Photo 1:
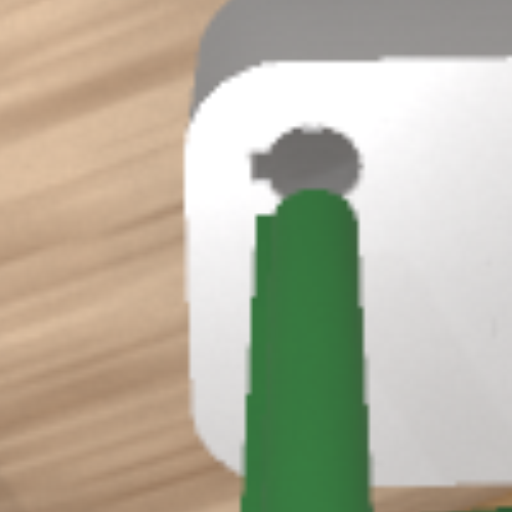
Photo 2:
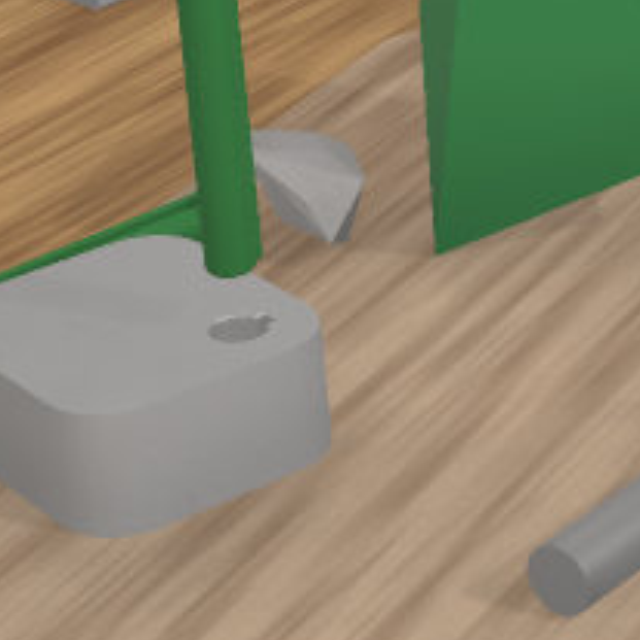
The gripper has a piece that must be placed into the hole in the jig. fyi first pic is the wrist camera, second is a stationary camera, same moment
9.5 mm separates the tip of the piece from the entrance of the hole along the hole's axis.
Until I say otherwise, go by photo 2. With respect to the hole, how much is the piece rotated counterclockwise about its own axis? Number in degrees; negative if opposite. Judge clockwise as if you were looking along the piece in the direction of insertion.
0
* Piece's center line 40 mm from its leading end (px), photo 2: (204, 7)
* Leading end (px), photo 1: (314, 222)
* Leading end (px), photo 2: (231, 268)
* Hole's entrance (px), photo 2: (238, 328)
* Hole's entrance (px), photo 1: (312, 167)
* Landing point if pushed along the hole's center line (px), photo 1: (313, 169)
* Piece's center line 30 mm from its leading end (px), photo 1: (315, 431)

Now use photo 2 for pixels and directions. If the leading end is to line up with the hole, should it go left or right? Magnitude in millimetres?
0 mm
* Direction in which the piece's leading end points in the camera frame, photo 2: [0.05, 0.93, 0.35]
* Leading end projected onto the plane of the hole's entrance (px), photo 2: (237, 328)
